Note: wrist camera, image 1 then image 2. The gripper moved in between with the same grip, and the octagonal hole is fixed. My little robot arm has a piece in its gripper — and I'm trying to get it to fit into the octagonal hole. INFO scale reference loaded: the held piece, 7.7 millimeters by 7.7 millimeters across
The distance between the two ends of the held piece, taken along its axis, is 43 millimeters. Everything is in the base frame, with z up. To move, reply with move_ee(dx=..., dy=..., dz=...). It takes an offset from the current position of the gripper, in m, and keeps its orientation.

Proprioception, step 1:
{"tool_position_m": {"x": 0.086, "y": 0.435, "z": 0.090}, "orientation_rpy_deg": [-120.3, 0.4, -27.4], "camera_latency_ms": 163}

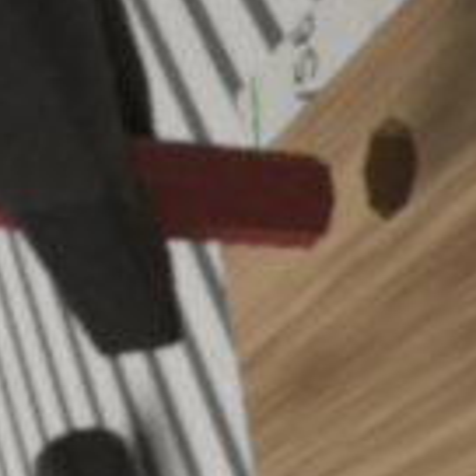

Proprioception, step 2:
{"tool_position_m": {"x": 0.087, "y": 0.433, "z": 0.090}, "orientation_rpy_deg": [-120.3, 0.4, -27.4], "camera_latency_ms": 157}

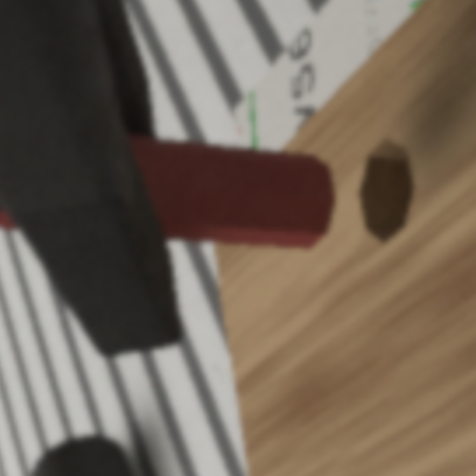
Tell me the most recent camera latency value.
157 ms
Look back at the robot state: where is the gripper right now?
{"x": 0.087, "y": 0.433, "z": 0.090}
